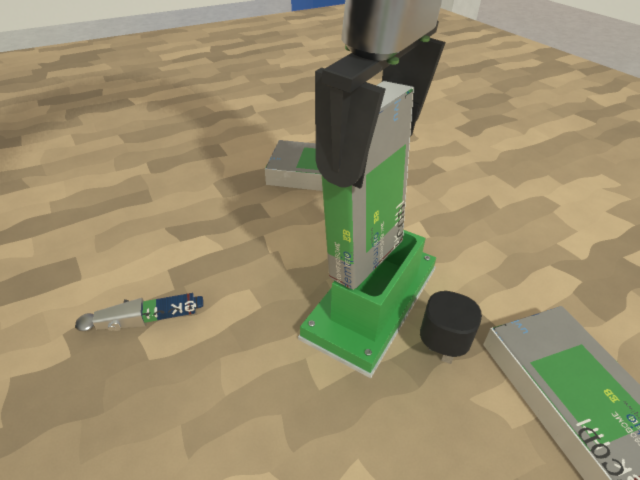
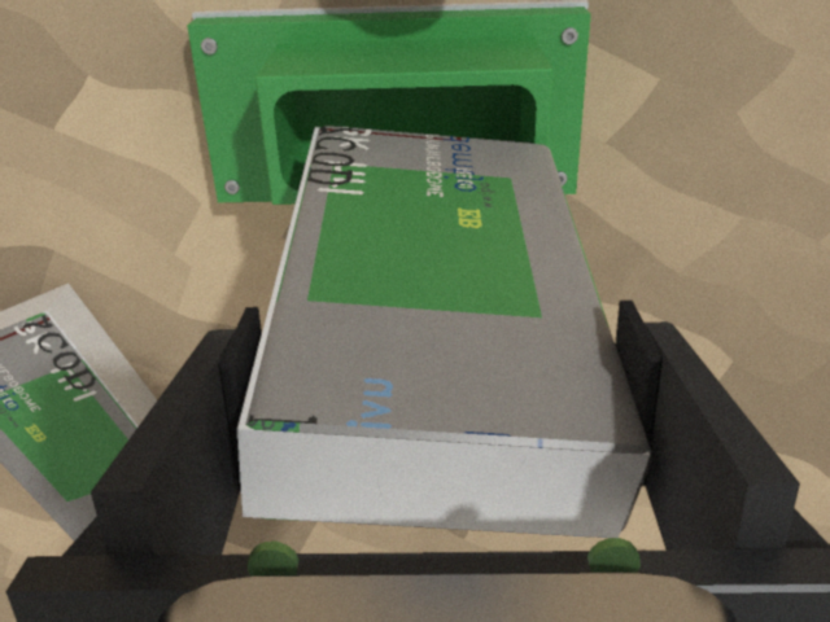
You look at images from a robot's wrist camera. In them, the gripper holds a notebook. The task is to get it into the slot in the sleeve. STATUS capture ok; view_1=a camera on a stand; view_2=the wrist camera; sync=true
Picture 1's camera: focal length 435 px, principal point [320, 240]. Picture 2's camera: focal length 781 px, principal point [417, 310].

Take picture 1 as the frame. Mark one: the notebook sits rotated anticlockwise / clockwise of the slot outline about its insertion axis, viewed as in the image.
clockwise
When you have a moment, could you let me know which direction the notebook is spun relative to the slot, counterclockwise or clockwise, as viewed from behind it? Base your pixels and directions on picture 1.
Clockwise
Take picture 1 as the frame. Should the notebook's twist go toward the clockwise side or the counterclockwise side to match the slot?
counterclockwise
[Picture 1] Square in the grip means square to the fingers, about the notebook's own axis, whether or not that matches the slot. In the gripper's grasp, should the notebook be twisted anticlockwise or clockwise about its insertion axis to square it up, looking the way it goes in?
Anticlockwise
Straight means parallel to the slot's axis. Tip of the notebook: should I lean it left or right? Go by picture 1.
Left.
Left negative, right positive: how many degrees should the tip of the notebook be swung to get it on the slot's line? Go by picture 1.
-5°
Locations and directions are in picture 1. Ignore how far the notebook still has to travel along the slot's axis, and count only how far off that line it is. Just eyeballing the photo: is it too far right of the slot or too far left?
It's too far left.
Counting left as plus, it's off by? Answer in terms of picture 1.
9.1 mm
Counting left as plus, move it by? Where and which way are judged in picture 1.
-9.1 mm
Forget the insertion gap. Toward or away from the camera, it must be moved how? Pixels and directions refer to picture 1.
Away from the camera
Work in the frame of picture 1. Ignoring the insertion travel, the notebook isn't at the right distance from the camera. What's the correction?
Move it farther from the camera.
